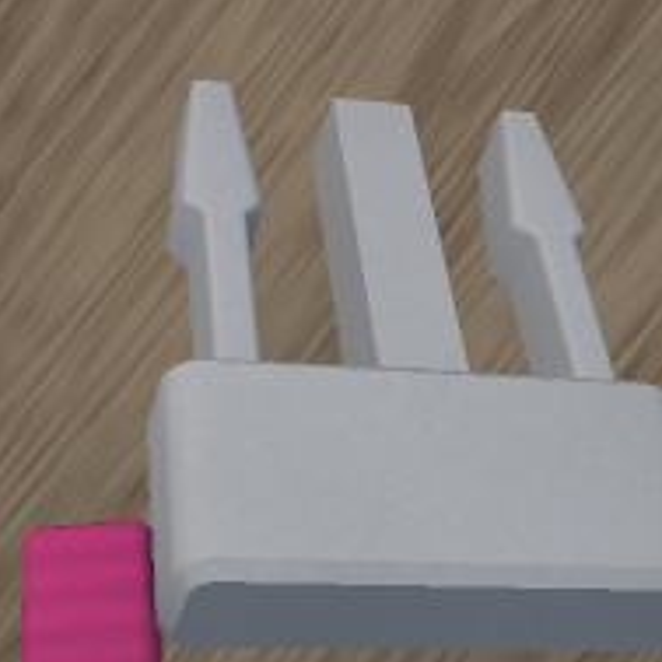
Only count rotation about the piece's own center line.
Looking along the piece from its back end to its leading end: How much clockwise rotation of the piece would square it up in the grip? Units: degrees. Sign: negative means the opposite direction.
-13

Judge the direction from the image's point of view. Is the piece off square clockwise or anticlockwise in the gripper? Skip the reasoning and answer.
clockwise

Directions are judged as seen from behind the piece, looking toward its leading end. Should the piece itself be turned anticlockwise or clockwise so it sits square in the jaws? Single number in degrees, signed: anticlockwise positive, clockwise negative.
+13

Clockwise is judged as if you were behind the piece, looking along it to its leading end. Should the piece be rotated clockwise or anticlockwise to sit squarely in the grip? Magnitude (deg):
anticlockwise, 13°
